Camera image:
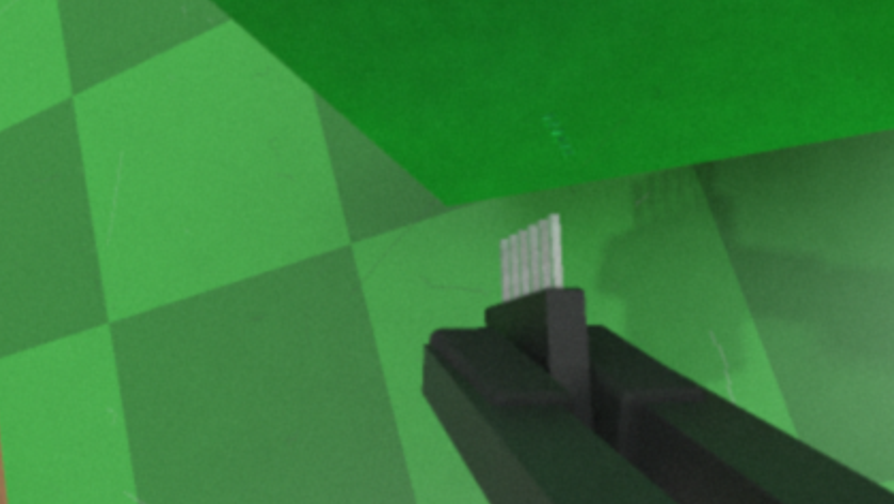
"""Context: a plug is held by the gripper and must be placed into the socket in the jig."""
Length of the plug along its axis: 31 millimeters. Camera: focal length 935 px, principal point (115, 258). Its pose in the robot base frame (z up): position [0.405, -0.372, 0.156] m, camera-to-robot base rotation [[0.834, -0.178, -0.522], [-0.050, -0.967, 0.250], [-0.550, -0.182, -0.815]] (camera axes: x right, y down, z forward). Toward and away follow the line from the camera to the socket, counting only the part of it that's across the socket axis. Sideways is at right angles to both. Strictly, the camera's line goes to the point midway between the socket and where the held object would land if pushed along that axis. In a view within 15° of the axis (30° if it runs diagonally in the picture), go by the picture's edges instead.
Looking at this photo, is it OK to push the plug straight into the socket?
No. Swing the plug's tail end 4.5° to the right and 2.1° nearer to the camera, pivoting on its leading end. Twist it 31.4° anticlockwise, as seen from its tail end. Move the plug 4.2 mm to the right and 0.6 mm nearer to the camera. Then slide it straight in.
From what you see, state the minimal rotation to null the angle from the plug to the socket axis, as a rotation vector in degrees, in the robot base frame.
[-1, 0, 5]
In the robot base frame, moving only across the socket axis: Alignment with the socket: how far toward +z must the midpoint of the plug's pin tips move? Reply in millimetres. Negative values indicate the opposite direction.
+0.1
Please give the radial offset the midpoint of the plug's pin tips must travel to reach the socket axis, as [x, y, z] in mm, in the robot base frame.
[4.2, -0.1, 0.1]
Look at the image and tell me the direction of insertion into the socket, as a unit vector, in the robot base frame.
[0.03, 1.00, 0.00]
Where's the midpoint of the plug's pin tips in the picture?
(526, 228)
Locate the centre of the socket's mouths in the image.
(558, 135)
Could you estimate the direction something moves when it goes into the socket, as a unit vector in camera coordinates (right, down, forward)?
[-0.03, -0.97, 0.23]
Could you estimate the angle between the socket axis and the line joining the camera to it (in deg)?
71.7°
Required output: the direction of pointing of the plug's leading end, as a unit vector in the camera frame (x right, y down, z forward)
[0.03, -0.99, 0.17]
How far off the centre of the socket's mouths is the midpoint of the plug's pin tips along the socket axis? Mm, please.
9.2 mm
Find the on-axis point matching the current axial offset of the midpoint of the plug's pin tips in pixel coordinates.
(571, 221)
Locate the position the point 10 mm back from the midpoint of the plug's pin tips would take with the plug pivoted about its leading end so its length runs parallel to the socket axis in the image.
(539, 324)
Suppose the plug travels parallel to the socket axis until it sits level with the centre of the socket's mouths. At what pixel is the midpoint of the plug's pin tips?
(515, 144)
